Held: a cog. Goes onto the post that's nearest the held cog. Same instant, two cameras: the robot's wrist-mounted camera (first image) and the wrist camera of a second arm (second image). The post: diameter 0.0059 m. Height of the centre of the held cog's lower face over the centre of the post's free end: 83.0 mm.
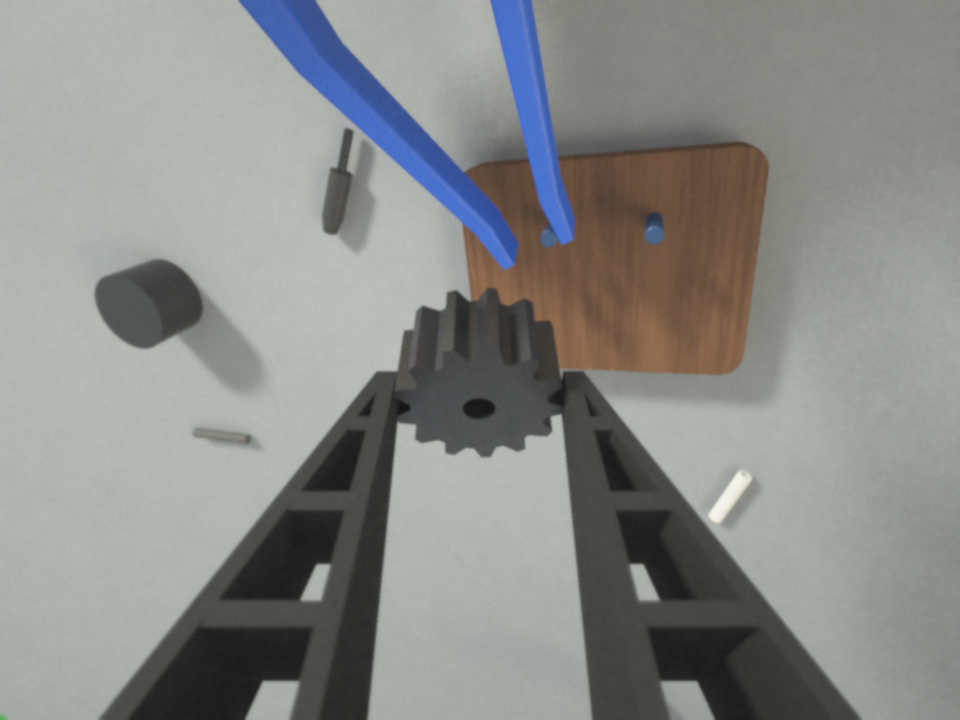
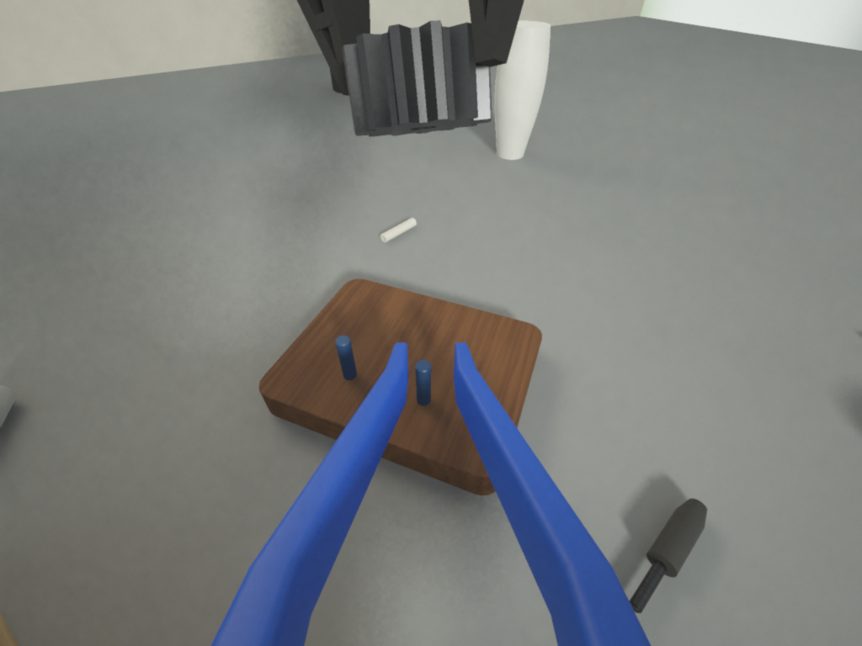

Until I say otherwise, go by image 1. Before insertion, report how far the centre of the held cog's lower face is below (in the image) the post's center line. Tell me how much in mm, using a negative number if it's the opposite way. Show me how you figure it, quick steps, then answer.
Leading end at (479, 348), post at (548, 239)
Gap along the axis ≈ 83.0 mm
Pushed straight on, it lands at (548, 243)
Its miss has a component of 4.3 px down in the image
Scale that way ≈ 2.91 px/mm
Offset = 4.3 / 2.91 = 1.5 mm
Answer: 1.5
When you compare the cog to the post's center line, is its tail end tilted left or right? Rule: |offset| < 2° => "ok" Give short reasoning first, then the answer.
Leading end at (479, 348)
10 mm back along its center line: (479, 385)
If it were straight, that would be at (464, 371)
The difference has a component of 13.7 px right
At about 5.07 px/mm, that's 13.7 / 5.07 = 2.7 mm
Its tail end leans asin(2.7 / 10) = 16° that way, so its leading end points left
Answer: right
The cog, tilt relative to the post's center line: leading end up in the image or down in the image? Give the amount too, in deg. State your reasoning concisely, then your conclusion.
Leading end at (479, 348)
10 mm back along its center line: (479, 385)
If it were straight, that would be at (464, 371)
The difference has a component of 13.4 px down in the image
At about 4.54 px/mm, that's 13.4 / 4.54 = 3.0 mm
Its tail end leans asin(3.0 / 10) = 17° that way, so its leading end points up in the image
Answer: 17° up
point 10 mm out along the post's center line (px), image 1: (543, 247)
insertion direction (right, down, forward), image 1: [0.28, -0.45, 0.85]
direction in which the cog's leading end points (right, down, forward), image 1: [0.00, -0.71, 0.70]
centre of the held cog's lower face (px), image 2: (423, 128)
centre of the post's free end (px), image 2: (423, 365)
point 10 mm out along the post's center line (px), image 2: (423, 347)
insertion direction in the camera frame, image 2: [0.00, 0.72, 0.70]
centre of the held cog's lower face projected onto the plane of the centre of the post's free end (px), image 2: (425, 362)
